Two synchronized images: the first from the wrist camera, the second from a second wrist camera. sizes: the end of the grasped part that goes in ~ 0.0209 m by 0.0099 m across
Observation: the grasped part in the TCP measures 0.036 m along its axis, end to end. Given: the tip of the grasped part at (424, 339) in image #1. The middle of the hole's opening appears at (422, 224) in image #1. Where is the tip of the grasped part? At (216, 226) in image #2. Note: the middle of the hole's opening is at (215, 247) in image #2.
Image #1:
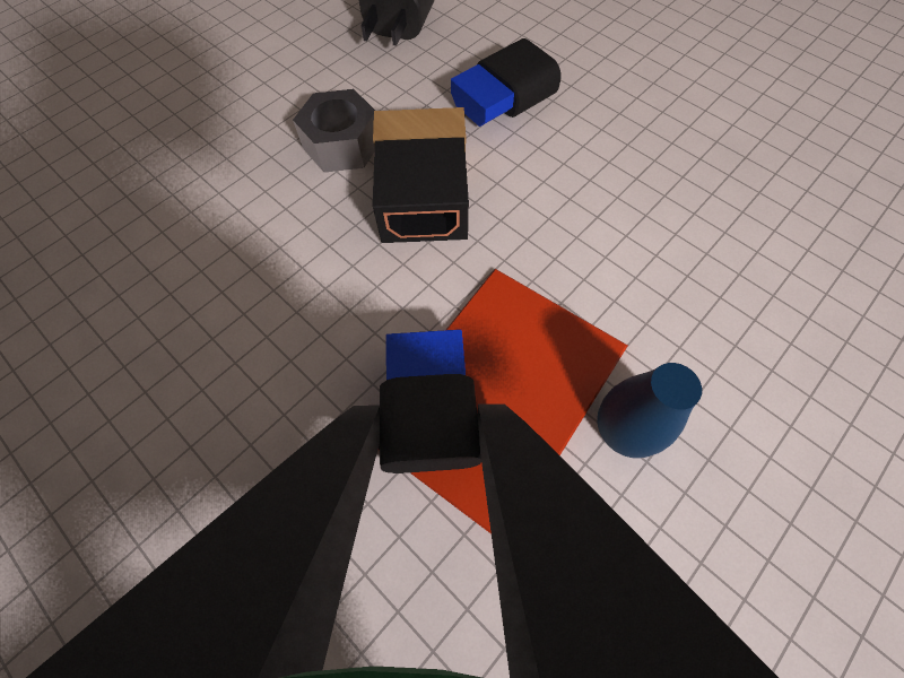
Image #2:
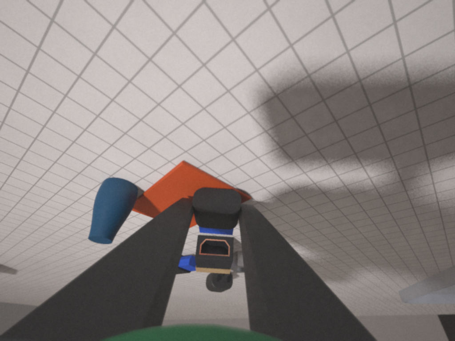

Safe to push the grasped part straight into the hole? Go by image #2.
Yes. It's lined up and straight, so slide it straight in.
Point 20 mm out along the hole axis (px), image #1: (423, 277)
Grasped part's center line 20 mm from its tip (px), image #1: (428, 406)
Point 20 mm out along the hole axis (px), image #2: (215, 238)
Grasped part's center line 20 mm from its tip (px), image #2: (216, 213)
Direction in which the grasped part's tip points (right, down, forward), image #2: [-0.04, 0.59, 0.81]
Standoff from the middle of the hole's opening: 40.8 mm
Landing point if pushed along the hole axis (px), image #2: (215, 247)
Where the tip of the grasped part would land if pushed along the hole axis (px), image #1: (422, 224)
